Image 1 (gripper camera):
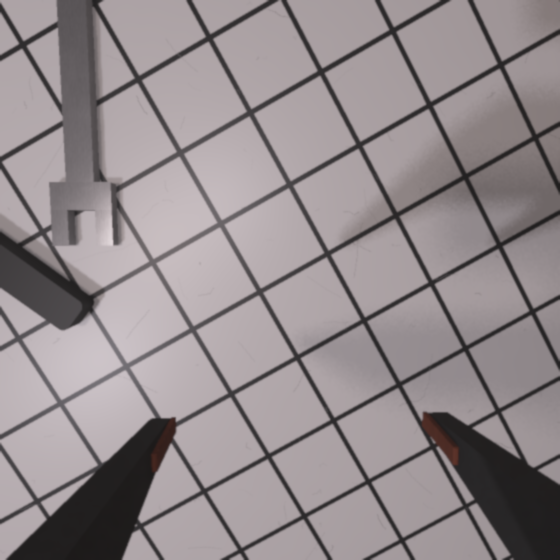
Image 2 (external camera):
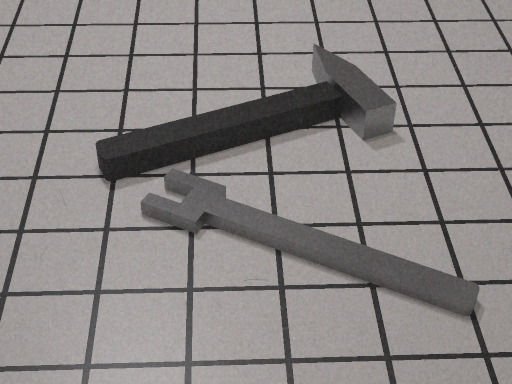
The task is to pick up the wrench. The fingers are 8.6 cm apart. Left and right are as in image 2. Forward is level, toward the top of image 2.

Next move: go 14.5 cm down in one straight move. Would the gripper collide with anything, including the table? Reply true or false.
false
